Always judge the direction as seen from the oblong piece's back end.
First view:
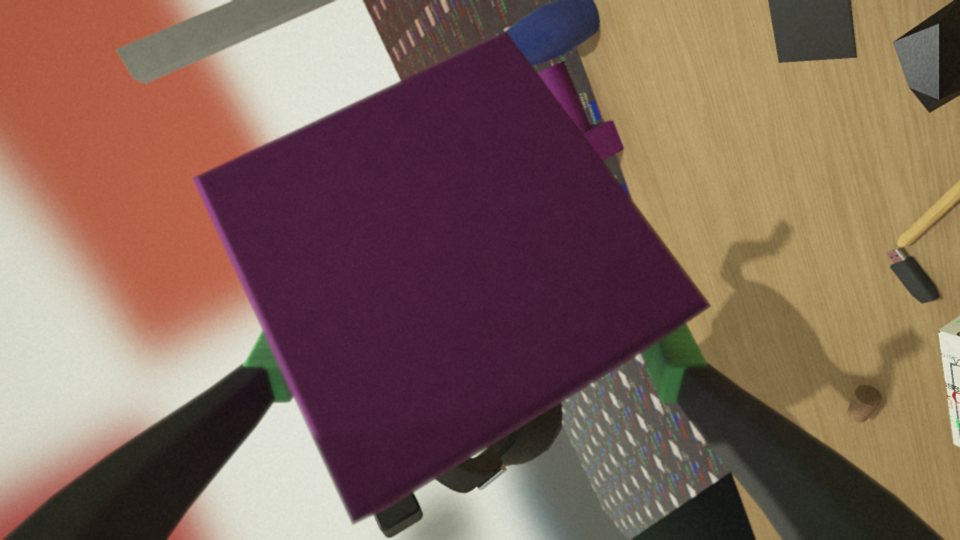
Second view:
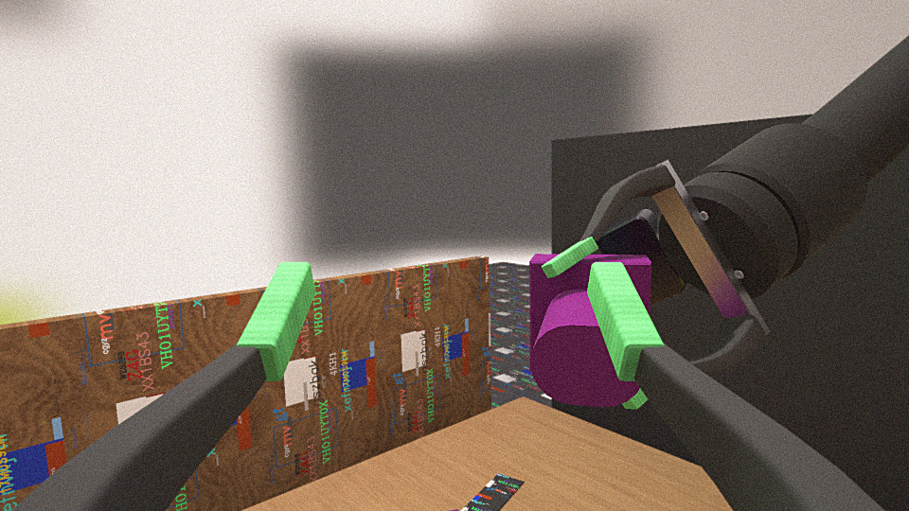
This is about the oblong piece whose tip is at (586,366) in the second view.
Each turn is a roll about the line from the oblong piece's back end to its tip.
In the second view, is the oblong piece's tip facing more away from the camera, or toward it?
toward

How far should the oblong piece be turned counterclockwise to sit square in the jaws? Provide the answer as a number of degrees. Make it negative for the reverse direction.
-30.2
